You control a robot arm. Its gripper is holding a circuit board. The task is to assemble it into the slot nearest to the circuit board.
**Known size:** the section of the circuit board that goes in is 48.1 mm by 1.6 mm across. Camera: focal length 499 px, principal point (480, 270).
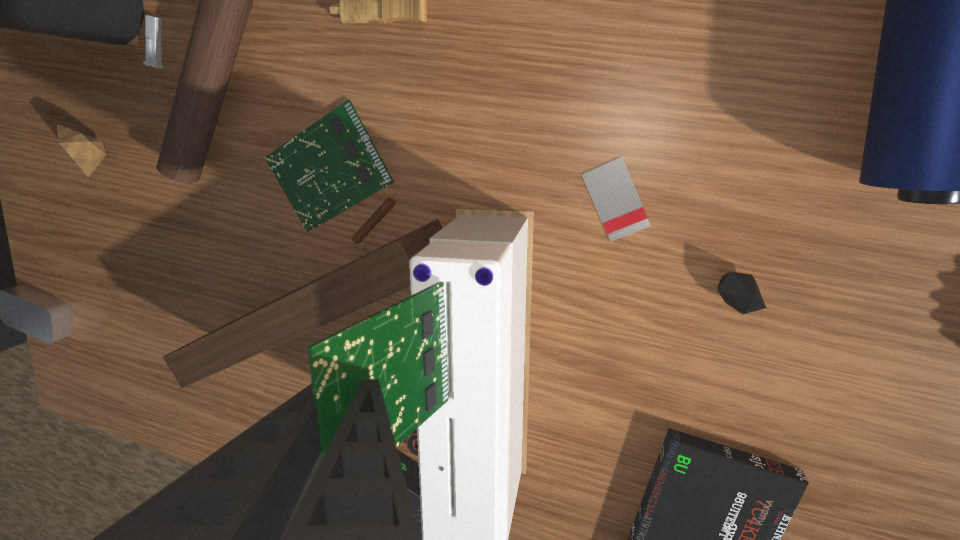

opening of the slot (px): (448, 342)
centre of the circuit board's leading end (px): (444, 342)
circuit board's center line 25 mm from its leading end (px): (405, 369)
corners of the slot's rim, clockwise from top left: (444, 281), (450, 282), (452, 398), (447, 398)
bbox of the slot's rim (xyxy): [444, 281, 452, 398]
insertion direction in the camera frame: [0.21, -0.29, 0.94]
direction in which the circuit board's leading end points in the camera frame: [0.46, -0.24, 0.85]
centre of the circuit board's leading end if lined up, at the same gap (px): (447, 344)
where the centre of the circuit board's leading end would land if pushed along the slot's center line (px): (446, 340)
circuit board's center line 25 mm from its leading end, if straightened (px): (424, 374)
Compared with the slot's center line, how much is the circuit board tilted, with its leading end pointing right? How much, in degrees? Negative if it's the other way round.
+16
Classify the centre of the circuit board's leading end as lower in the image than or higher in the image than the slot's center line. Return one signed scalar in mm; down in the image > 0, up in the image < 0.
-0.7
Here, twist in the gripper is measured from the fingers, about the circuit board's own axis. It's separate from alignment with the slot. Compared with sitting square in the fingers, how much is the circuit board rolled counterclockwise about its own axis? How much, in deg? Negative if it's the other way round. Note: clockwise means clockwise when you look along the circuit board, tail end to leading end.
+1
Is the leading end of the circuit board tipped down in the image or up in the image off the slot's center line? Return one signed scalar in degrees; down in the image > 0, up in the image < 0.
+1
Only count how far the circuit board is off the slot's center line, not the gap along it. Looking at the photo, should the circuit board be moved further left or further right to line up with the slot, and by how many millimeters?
Further right, 1.1 mm
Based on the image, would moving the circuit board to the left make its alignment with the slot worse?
Yes
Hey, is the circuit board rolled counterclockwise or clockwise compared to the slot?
counterclockwise
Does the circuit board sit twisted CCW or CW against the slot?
It sits twisted 2° CCW.
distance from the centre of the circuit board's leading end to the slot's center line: 1.3 mm
